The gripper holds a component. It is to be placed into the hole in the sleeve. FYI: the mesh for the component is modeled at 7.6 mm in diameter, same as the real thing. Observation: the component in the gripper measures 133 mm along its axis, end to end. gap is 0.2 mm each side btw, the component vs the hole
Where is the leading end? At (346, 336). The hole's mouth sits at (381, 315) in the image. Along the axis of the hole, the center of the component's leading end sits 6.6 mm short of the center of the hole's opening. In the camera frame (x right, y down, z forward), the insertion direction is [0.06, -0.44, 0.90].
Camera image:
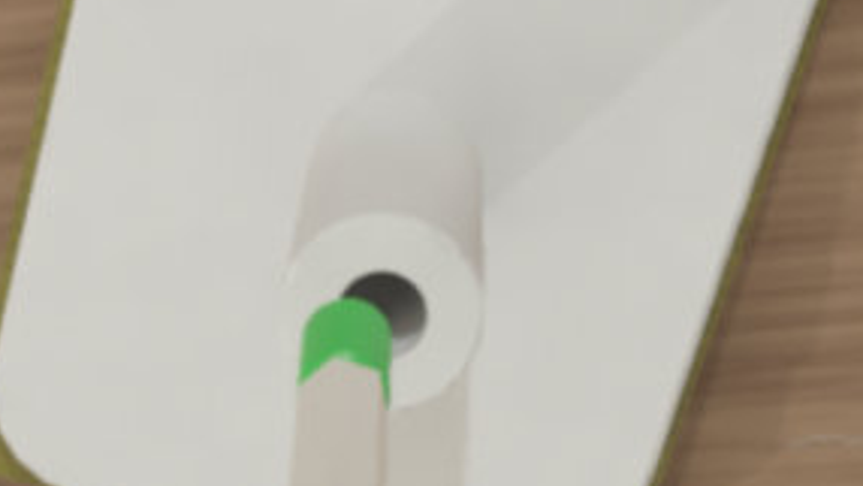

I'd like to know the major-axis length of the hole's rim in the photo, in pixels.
93

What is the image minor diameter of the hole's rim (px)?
90

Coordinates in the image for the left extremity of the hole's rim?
(335, 310)

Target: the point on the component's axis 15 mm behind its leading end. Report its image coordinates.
(342, 409)

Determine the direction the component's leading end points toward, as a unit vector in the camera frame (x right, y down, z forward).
[0.04, -0.52, 0.85]

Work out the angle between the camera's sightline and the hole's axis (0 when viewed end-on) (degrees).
16.8

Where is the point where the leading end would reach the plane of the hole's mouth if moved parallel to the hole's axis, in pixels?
(349, 313)

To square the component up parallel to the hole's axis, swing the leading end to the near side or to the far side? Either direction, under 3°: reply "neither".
far side

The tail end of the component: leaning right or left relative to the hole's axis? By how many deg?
1.6° right

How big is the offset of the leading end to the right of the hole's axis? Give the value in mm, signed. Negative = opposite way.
-2.8
